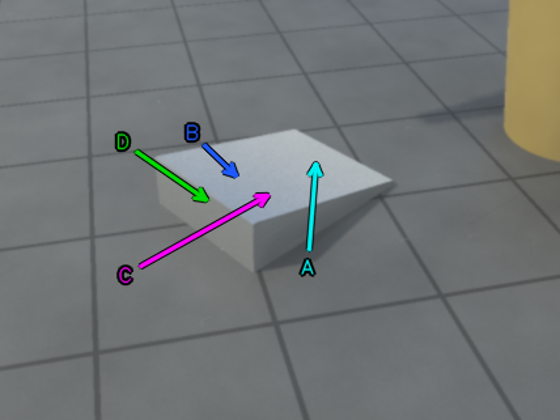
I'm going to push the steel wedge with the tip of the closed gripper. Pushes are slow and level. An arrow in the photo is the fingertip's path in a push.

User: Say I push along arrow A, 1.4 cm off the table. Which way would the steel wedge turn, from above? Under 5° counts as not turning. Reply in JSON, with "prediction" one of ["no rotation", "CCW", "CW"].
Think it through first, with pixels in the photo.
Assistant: The push goes from (309, 249) to (315, 164).
In the photo, it goes mostly up.
The center of mass is at (259, 189). Projected to the push's height, it's at (259, 177).
The push's line passes right of the center of mass.
Pushing up, right of the center of mass, turns it counterclockwise.
Answer: {"prediction": "CCW"}
